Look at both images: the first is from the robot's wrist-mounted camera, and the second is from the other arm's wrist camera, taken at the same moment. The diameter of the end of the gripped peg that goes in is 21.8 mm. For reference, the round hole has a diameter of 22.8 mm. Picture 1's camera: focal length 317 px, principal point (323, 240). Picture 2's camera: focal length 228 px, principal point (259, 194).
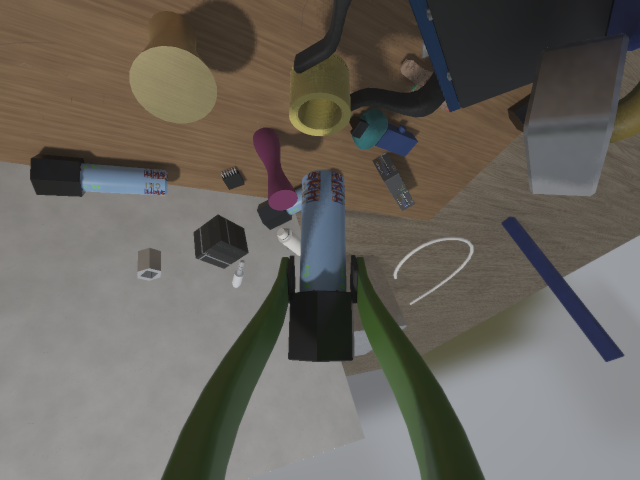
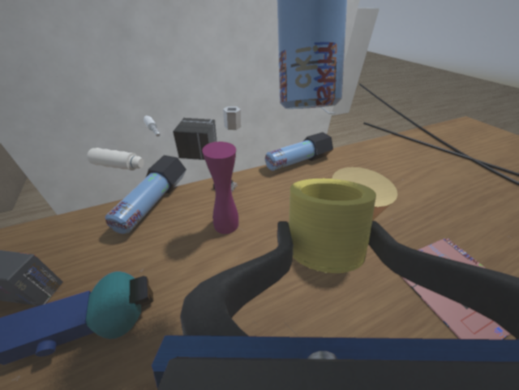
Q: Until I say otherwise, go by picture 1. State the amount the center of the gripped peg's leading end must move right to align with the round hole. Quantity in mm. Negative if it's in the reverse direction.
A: -1.8
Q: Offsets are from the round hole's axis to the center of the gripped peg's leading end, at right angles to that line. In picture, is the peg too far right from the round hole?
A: Yes
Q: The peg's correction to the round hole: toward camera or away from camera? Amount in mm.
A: Toward camera, 10.0 mm.
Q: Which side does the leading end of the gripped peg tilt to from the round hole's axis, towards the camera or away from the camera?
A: towards
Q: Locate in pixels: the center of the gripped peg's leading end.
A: (323, 177)
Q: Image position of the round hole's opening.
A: (319, 116)
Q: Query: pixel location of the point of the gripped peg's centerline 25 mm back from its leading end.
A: (323, 223)
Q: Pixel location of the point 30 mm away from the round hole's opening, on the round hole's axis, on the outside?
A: (319, 166)
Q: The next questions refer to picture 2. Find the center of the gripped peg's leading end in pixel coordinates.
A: (309, 107)
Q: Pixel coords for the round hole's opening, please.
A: (331, 189)
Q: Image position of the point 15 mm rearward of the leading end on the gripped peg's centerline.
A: (310, 60)
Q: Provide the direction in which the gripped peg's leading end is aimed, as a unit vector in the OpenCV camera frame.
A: [0.05, 0.95, 0.30]
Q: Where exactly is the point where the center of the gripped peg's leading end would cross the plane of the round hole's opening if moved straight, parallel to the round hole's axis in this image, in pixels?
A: (305, 186)
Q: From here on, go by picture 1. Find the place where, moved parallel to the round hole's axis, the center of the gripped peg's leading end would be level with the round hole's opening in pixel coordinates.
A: (323, 129)
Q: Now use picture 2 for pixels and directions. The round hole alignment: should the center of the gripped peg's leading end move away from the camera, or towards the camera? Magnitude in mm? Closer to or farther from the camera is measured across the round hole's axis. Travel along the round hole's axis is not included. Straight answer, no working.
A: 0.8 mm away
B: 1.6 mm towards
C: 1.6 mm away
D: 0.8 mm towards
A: B
